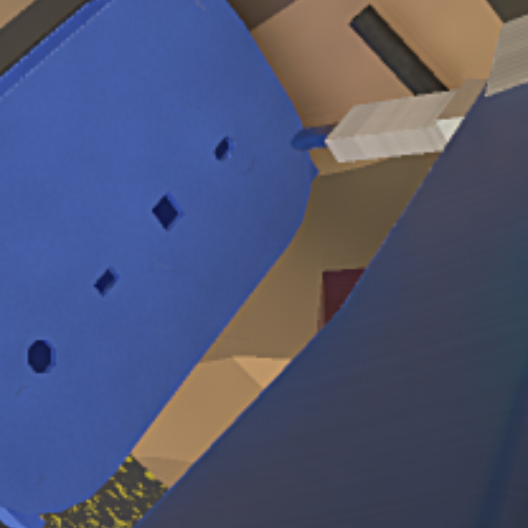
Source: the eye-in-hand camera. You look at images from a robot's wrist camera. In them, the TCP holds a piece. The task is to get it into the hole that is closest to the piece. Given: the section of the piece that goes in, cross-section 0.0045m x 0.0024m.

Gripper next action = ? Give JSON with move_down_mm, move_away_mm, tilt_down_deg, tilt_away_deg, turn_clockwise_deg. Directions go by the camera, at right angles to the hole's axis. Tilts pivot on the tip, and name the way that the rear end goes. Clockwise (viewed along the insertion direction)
{"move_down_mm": -0.1, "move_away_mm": 0.1, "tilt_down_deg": 0, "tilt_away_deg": 0, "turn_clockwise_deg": 0}
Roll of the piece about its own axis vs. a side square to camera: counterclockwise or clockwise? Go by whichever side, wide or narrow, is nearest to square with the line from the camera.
counterclockwise
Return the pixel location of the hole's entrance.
(224, 148)
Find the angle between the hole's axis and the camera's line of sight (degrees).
39.4
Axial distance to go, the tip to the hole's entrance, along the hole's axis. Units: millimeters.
18.6 mm
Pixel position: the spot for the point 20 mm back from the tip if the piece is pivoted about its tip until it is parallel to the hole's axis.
(391, 127)
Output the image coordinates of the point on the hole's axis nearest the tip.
(298, 139)
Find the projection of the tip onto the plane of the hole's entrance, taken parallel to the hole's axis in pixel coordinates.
(224, 149)
